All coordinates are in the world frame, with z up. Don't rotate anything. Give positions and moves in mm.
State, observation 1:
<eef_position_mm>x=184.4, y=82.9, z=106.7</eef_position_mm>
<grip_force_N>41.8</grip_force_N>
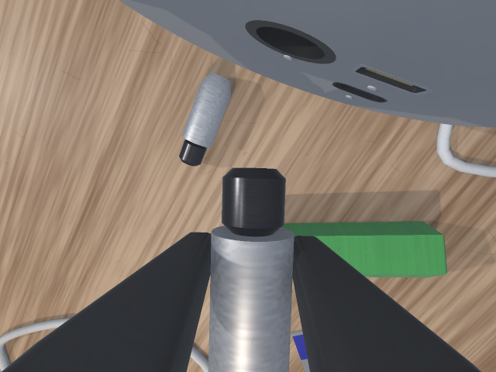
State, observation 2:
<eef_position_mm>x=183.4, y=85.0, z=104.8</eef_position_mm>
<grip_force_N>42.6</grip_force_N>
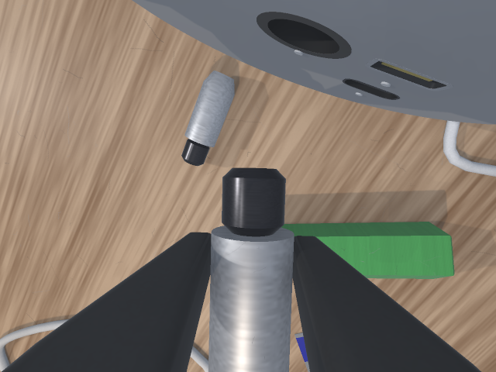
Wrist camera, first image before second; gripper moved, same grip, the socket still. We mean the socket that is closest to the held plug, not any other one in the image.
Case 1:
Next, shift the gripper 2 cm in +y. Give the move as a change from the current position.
x=0.0, y=20.0, z=0.0
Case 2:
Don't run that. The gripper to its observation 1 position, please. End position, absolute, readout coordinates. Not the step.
x=184.4, y=82.9, z=106.7
